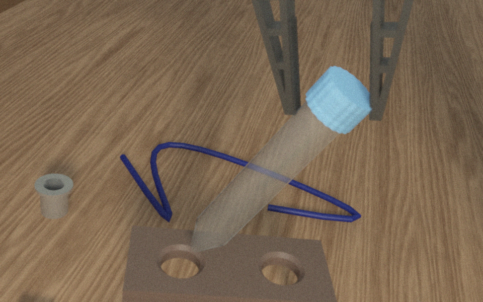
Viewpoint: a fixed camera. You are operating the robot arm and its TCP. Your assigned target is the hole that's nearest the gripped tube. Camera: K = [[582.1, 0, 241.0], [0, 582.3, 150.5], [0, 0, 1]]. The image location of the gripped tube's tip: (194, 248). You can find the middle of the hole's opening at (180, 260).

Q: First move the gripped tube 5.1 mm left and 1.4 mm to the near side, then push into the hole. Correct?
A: Not yet. Swing the gripped tube's top 26° left and 7° to the far side, pivoting on its leading end. Then make that move, and push it straight in.
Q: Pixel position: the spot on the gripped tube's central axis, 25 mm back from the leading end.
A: (225, 216)
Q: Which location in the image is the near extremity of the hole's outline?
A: (178, 275)
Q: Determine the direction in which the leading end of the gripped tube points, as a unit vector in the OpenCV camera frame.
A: [-0.57, 0.62, 0.54]
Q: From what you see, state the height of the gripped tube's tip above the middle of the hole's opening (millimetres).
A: 7.1 mm
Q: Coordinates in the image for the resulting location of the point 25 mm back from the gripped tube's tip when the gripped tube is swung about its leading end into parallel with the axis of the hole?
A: (200, 203)
